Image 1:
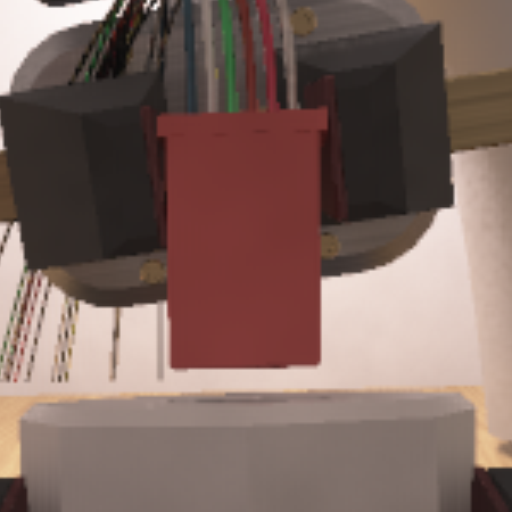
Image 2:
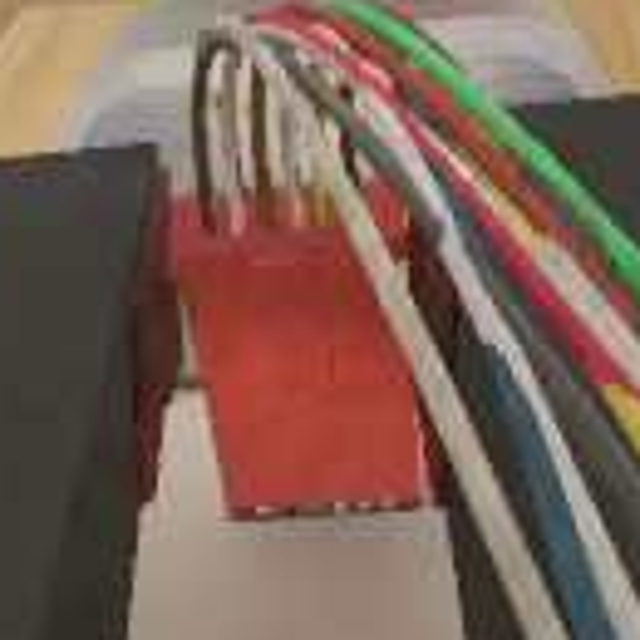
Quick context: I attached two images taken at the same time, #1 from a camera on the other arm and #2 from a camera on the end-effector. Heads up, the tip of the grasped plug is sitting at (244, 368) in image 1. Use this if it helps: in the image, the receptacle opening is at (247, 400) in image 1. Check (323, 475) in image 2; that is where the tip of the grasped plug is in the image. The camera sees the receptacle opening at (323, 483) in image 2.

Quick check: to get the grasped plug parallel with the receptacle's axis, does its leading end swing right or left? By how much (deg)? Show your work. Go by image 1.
Leading end at (244, 368)
20 mm back along its center line: (242, 168)
If it were straight, that would be at (240, 167)
The difference has a component of 2.4 px right
At about 10.03 px/mm, that's 2.4 / 10.03 = 0.2 mm
Its back end leans asin(0.2 / 20) = 1° that way, so its leading end points left
So: 1° right

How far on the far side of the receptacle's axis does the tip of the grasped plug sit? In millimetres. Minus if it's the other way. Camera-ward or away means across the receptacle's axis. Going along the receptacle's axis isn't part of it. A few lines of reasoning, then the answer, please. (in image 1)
Image 1: leading end at (244, 368), receptacle at (247, 400)
Image 2: leading end at (323, 475), receptacle at (323, 483)
Let g be the gap along the axis, d the offset away from image 1's camera, and s the offset to the right in image 1
s ≈ -0.3 mm
In image 1 it looks 3.2 mm out along the axis: 1.0 g + 0.03 d = 3.2
In image 2 it looks 0.6 mm out along the axis: 0.72 g - 0.69 d + 0.05 s = 0.6
Solving: g = 3.1 mm, d = 2.4 mm
So: 2.4

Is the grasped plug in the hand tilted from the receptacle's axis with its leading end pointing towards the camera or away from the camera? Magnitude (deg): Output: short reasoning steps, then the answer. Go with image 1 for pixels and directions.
If it were straight, the grasped plug would be seen about 90° from end-on
It's seen about 91° from end-on
Its back end leans 91 - 90 = 1° away from the camera, so its leading end points towards the camera
So: 1° towards
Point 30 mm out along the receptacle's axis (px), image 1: (241, 91)
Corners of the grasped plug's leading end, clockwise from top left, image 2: (229, 451), (419, 439), (423, 500), (225, 511)
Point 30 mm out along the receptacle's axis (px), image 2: (280, 170)
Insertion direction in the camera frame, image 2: [0.16, 0.85, 0.50]
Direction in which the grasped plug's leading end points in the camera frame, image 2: [0.18, 0.84, 0.51]
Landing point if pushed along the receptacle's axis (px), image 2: (327, 505)
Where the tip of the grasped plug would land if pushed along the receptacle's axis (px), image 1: (245, 399)
